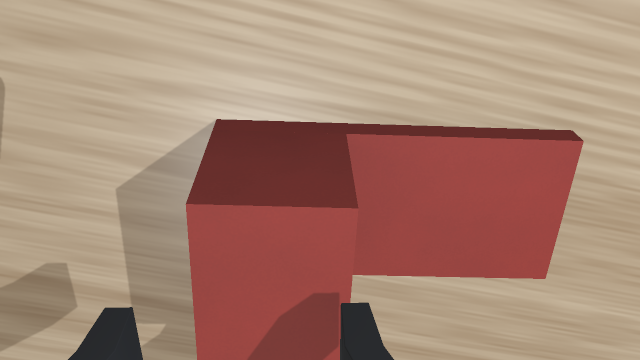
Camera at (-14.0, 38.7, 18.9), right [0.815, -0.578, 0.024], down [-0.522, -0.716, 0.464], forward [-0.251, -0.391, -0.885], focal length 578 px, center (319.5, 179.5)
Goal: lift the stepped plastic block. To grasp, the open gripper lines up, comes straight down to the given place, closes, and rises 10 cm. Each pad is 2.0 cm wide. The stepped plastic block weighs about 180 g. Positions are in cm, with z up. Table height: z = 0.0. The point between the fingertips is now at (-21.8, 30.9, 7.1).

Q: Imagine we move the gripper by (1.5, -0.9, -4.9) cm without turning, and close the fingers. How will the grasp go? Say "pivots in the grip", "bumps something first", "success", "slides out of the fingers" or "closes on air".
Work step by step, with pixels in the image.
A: Open fingertips: (226, 233) and (383, 230)
Their height above the table: 2.2 cm
Way in: a finger hits the stepped plastic block at (213, 329).
Answer: bumps something first
